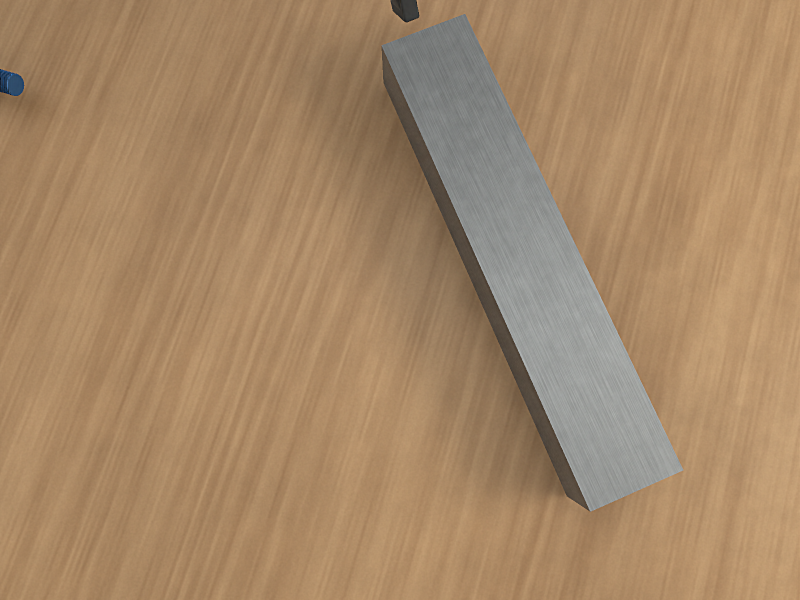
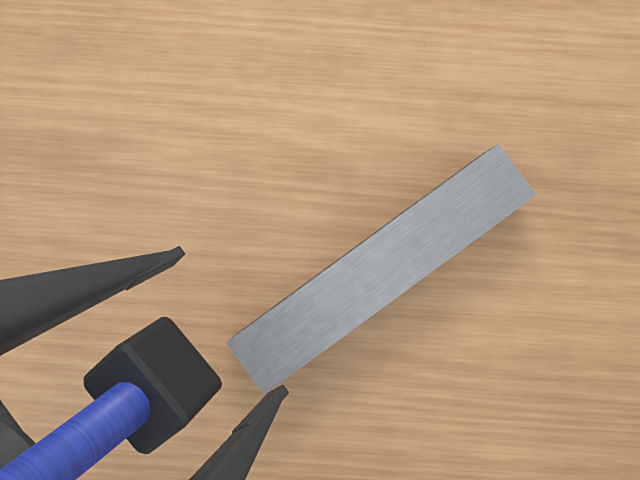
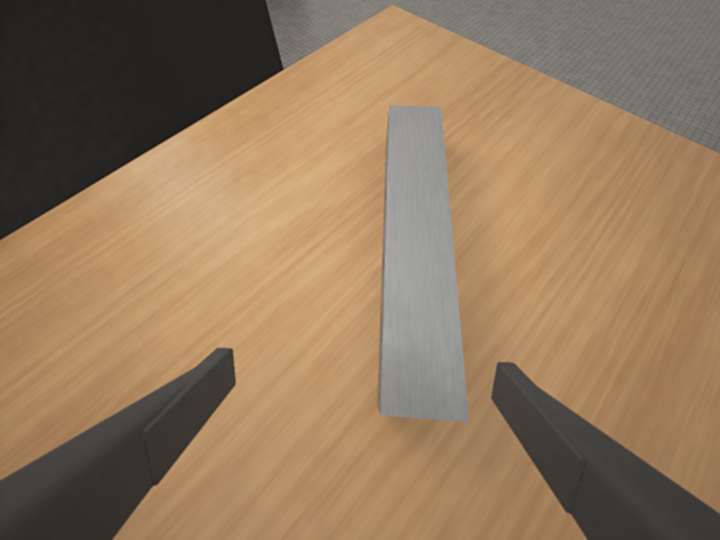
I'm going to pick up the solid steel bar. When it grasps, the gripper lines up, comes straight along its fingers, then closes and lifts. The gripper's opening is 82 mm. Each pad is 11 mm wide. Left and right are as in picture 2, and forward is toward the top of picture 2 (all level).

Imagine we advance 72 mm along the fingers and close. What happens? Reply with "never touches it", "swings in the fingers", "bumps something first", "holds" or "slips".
bumps something first
